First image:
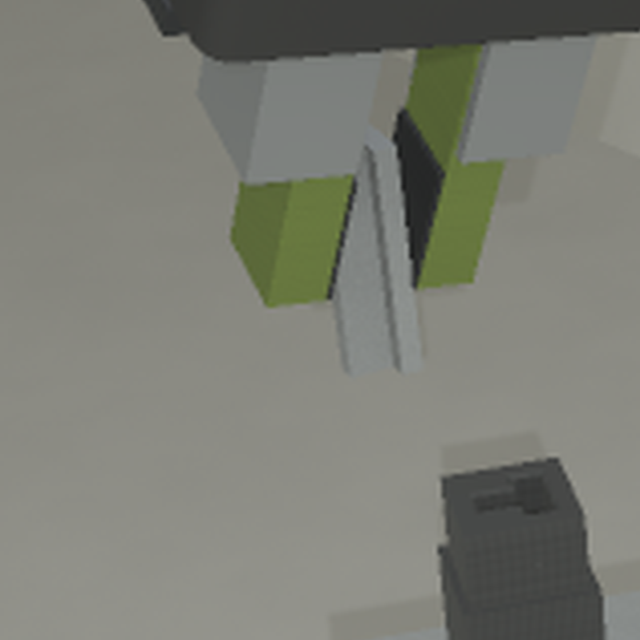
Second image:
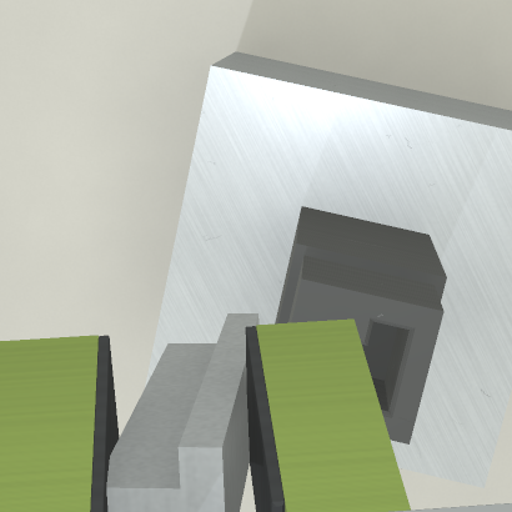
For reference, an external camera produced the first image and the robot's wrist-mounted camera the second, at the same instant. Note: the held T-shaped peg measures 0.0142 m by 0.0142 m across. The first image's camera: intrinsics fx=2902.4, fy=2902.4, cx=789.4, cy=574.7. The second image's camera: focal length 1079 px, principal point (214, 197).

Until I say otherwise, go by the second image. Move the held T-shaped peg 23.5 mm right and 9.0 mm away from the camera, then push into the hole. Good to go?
No. Roll the held T-shaped peg 14 deg clockwise, as seen from its rear end. Then make that move, and push it straight in.

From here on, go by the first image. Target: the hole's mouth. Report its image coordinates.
(511, 496)

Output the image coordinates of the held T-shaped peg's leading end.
(378, 365)

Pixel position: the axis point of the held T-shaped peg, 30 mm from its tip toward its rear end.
(361, 234)

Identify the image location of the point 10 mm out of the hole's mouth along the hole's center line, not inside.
(508, 455)

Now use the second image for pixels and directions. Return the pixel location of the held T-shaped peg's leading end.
(214, 358)

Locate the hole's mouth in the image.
(355, 362)

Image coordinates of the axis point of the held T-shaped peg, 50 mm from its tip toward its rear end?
(160, 507)

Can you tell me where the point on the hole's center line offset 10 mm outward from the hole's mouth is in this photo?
(357, 381)

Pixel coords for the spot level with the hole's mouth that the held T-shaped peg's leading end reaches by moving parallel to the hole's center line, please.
(233, 299)

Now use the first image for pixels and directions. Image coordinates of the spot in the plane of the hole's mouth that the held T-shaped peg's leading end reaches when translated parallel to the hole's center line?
(394, 500)
